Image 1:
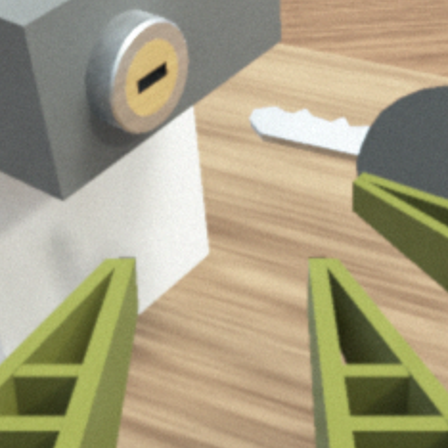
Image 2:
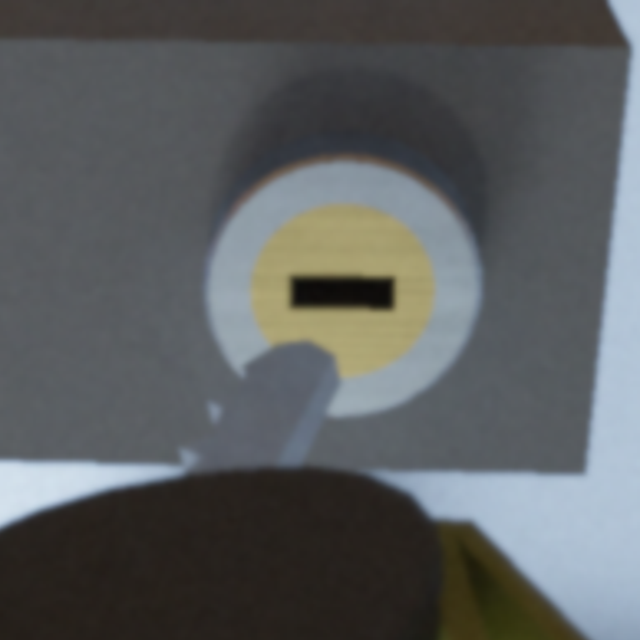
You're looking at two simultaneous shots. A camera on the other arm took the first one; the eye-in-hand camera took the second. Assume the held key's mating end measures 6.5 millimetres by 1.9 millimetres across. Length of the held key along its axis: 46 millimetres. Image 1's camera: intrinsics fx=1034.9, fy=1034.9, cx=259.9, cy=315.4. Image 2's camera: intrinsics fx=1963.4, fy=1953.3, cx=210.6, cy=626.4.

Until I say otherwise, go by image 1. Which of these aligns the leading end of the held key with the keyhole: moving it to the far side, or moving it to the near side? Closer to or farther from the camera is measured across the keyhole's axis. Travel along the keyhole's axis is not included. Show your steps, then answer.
Image 1: tip at (252,118), keyhole at (152,78)
Image 2: tip at (296,355), keyhole at (342,292)
Let g be the gap along the axis, d the offset away from image 1's camera, and s the offset downward in image 1
s ≈ 0.3 mm
In image 1 it looks 16.7 mm out along the axis: 0.79 g + 0.61 d = 16.7
In image 2 it looks 3.6 mm out along the axis: 0.36 g - 0.64 d - 0.68 s = 3.6
Solving: g = 17.9 mm, d = 4.1 mm
Answer: near side

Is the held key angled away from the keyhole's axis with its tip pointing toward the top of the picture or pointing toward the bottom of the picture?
down

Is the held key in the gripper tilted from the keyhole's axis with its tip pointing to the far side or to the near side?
near side

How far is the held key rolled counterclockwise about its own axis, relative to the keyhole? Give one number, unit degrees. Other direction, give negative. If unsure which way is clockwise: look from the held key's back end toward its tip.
14
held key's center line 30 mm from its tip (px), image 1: (438,158)
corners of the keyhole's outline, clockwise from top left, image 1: (136,81), (165,61), (167,75), (138,95)
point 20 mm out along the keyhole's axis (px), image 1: (251,115)
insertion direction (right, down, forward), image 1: [-0.80, -0.39, 0.46]
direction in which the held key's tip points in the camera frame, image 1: [-0.91, -0.26, 0.33]
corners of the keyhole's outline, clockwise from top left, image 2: (289,273), (396,275), (394,311), (288,309)
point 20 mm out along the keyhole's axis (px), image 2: (344,416)
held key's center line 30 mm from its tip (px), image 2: (154,603)
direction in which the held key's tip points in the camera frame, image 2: [0.26, -0.50, 0.83]
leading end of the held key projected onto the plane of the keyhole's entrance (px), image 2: (299,251)
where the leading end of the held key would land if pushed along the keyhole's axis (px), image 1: (166,85)
